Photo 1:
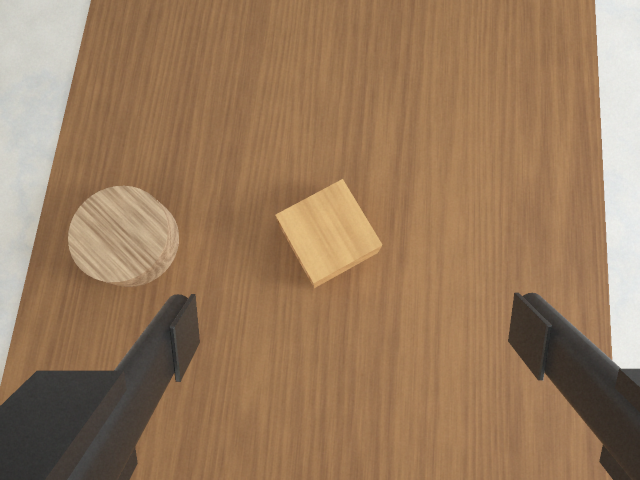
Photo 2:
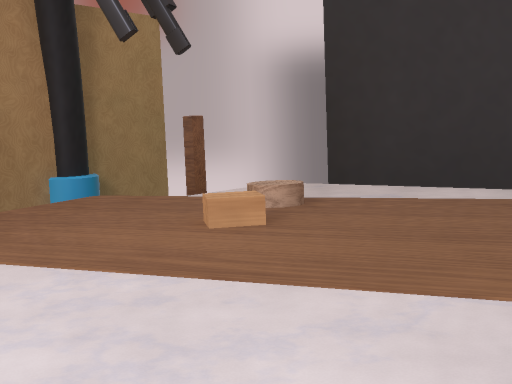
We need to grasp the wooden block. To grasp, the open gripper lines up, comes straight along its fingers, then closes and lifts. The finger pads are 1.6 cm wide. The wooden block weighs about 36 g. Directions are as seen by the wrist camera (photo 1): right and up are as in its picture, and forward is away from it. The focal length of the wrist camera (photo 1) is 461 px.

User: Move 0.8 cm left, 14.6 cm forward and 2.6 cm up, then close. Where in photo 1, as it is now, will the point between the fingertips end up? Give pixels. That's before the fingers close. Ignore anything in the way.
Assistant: (323, 236)

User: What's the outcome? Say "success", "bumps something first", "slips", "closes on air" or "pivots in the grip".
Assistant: slips
